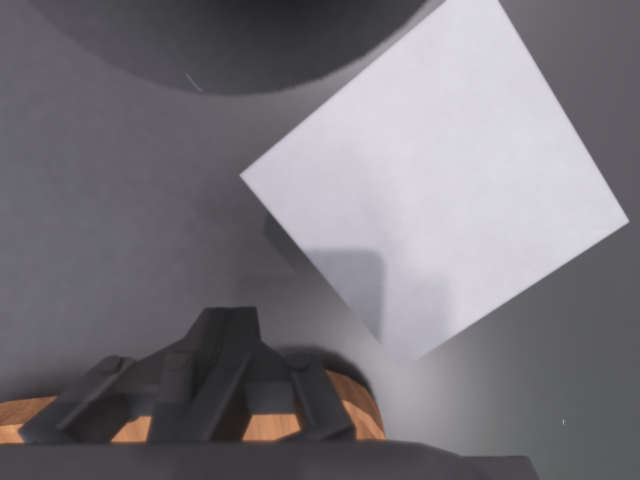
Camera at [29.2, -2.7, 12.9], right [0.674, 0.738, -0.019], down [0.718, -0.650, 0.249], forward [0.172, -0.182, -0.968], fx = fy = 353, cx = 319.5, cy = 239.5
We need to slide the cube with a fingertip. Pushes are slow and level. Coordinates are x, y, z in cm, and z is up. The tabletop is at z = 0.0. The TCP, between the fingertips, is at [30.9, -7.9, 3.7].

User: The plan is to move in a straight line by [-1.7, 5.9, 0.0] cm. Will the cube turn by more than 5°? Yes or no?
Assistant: Yes

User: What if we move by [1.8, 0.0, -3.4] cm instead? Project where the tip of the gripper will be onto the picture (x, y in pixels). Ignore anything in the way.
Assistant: [288, 311]

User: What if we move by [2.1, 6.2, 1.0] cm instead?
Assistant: [467, 241]
